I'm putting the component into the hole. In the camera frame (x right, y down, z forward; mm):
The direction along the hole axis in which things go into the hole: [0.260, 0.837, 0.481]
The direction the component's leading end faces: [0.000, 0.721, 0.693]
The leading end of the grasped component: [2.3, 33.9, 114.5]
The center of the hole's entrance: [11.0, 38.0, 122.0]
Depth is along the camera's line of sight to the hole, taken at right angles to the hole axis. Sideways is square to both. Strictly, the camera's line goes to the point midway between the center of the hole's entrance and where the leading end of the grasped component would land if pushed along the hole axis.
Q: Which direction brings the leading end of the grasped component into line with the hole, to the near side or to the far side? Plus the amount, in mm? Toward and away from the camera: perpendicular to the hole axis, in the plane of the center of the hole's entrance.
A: 3.2 mm to the far side
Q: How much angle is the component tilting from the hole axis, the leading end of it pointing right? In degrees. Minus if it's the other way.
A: -12
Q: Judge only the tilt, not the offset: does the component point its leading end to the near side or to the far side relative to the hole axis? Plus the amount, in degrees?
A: 17° to the far side
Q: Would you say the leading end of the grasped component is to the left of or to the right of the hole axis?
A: Left
